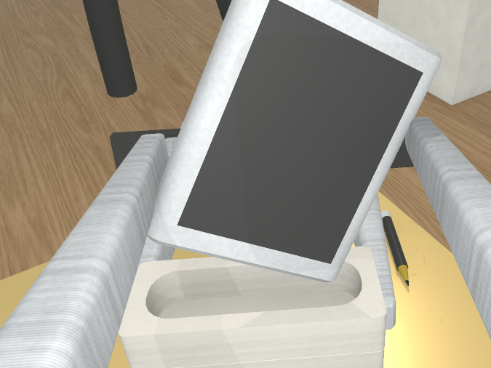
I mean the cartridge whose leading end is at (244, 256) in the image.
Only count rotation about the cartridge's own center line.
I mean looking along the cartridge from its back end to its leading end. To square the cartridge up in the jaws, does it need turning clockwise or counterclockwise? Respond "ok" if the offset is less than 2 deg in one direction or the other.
clockwise
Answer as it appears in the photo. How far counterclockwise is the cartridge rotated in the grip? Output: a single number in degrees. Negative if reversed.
18.7
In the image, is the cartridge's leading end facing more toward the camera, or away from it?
away
